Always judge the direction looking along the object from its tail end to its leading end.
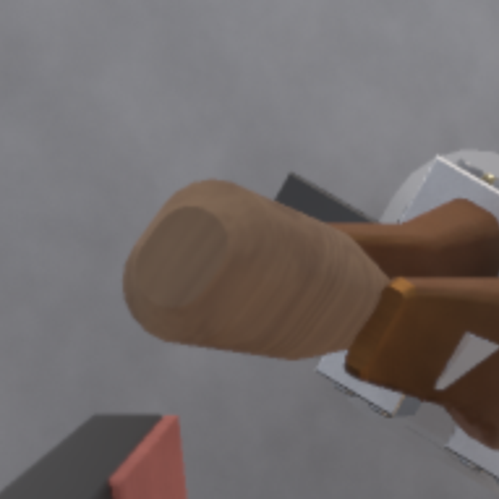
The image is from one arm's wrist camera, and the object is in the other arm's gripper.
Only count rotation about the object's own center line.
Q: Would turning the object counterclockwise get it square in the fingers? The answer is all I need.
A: No

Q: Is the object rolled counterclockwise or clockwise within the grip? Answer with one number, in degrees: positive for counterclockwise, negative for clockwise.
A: 6.0
